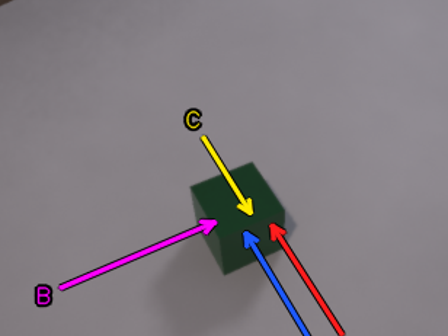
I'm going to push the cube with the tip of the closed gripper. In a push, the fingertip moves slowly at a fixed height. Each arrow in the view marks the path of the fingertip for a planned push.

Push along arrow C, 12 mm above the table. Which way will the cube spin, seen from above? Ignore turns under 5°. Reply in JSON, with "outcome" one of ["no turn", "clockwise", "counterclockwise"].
{"outcome": "clockwise"}
